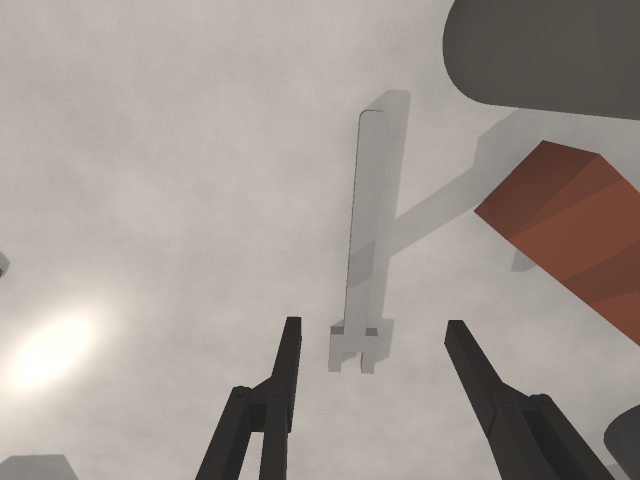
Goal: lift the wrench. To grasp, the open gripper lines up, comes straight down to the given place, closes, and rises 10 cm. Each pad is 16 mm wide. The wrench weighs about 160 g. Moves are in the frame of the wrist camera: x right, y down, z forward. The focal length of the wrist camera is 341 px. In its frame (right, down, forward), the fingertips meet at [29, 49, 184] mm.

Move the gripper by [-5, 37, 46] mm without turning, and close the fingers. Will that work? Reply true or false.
true
